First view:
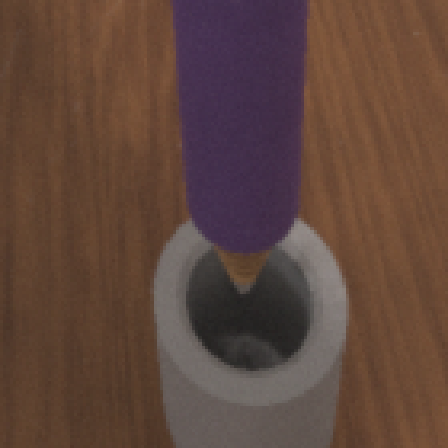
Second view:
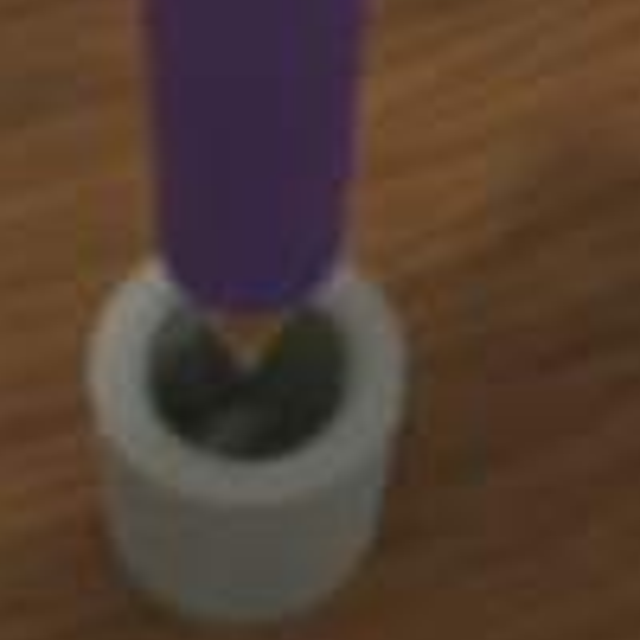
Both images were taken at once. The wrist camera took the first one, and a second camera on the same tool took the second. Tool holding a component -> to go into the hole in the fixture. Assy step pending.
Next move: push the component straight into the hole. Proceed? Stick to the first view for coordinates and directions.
Yes. It's lined up and straight, so push it straight in.
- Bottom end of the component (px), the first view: x=243, y=289
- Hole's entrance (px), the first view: x=249, y=296
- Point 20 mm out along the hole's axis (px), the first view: x=249, y=236
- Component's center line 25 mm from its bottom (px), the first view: x=242, y=212
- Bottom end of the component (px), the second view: x=246, y=365
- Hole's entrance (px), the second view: x=247, y=363
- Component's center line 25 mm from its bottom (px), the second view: x=249, y=256
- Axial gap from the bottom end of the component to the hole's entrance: 2 mm
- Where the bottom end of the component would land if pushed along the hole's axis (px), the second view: x=246, y=372
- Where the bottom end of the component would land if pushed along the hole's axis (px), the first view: x=243, y=294
